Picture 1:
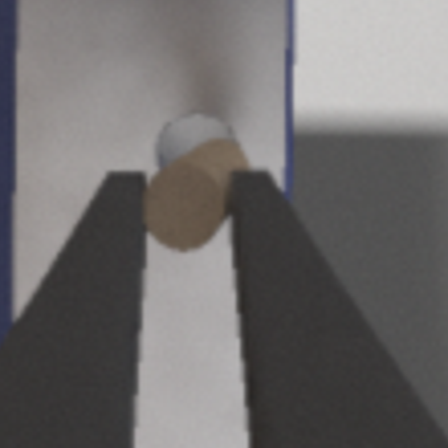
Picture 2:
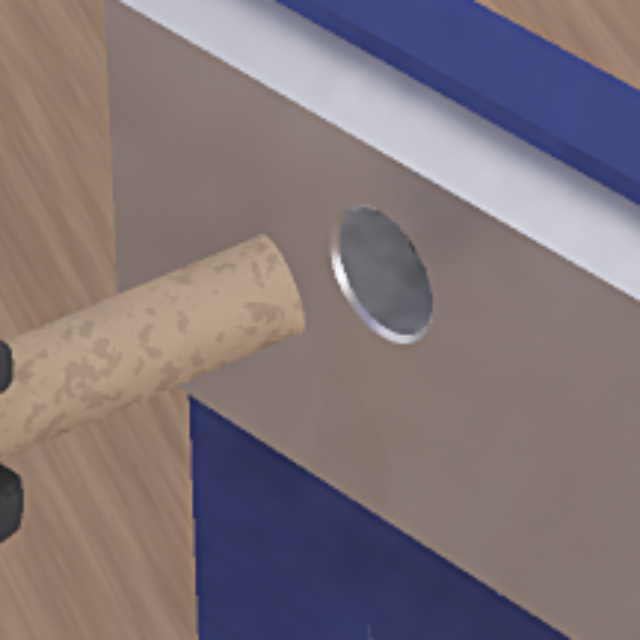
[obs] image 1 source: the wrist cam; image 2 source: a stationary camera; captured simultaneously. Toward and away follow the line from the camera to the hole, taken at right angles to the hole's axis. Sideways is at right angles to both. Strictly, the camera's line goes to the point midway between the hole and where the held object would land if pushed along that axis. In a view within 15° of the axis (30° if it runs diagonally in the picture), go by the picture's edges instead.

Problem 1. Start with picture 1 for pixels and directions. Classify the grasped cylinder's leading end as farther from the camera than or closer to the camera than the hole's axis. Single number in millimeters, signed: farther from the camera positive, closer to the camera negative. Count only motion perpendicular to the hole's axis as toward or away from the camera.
-1.5
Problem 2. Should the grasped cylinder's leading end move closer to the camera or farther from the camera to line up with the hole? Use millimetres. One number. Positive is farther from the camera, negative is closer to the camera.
1.5
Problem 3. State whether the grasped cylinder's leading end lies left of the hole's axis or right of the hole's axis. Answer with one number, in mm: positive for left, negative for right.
-2.8
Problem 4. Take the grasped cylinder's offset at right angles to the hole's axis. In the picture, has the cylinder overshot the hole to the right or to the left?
It has overshot to the right.
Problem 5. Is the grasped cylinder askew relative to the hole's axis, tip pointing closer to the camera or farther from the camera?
farther
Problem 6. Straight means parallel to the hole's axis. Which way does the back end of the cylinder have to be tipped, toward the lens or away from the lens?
Away from the lens
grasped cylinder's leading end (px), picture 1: (218,173)
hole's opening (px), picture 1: (196,156)
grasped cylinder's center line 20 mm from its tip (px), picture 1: (198,191)
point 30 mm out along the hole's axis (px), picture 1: (200,266)
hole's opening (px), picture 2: (380,274)
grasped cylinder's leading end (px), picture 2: (281,283)
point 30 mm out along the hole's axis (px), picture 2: (97,427)
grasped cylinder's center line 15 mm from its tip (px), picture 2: (111,355)
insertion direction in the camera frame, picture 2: [0.70, -0.35, 0.63]
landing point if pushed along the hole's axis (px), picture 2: (366,238)
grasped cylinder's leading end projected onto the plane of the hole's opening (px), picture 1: (216,144)
